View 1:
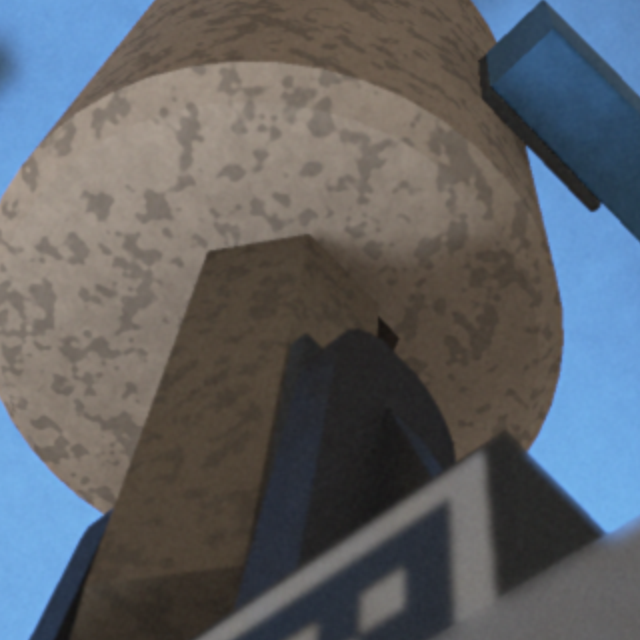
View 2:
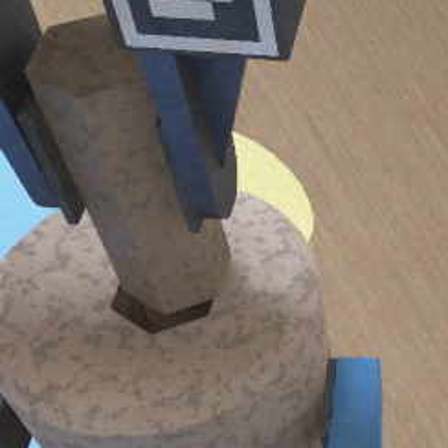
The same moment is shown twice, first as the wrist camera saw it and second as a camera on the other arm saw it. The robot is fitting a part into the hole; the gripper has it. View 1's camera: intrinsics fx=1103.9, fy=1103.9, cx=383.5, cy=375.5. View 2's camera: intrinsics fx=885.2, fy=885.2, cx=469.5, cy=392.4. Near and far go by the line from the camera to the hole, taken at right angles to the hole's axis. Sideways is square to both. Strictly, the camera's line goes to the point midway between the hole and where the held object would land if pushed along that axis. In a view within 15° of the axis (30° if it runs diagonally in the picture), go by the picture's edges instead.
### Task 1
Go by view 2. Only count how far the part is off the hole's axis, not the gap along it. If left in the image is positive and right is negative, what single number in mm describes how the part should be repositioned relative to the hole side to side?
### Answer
+2 mm
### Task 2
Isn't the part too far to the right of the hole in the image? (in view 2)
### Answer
Yes
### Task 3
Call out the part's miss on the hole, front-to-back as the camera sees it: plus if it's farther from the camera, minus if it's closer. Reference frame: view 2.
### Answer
+3 mm
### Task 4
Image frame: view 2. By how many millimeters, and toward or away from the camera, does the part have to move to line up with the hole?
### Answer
3 mm toward the camera.
